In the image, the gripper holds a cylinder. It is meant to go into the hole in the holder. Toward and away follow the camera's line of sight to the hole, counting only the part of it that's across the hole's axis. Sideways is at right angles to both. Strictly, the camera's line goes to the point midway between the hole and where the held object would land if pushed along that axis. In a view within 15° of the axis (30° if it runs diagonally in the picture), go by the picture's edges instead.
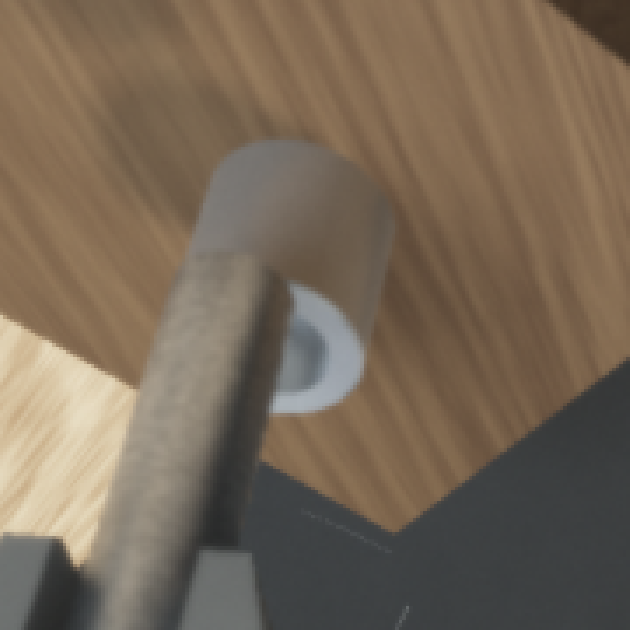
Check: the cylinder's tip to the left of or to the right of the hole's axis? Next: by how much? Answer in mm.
Left, 3.9 mm
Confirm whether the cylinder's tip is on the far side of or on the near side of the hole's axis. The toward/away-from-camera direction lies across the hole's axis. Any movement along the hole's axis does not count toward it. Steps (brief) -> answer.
Tip at (234, 297), hole at (264, 348)
Gap along the axis ≈ 6.9 mm
Pushed straight in, it lands at (250, 244)
Its miss has a component of 94.4 px to the near side
Scale that way ≈ 7.25 px/mm
Offset = 94.4 / 7.25 = 13.0 mm
=> Near side
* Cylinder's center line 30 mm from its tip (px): (161, 562)
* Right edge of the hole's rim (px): (328, 369)
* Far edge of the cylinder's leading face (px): (223, 337)
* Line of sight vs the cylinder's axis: 46°
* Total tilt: 1°
